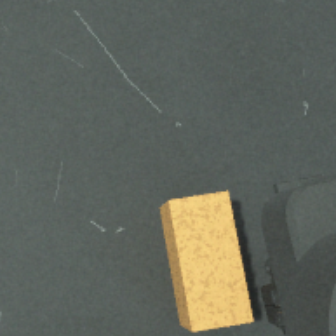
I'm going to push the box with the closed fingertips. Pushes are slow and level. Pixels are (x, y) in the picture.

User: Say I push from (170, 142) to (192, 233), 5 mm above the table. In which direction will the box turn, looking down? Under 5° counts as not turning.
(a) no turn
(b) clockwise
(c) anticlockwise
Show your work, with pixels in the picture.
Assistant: In the picture, it goes mostly down.
The center of mass is at (203, 260). Projected to the push's height, it's at (198, 261).
The push's line passes through the center of mass.
Pushing down, through the center of mass, slides it with almost no turn.
Answer: a
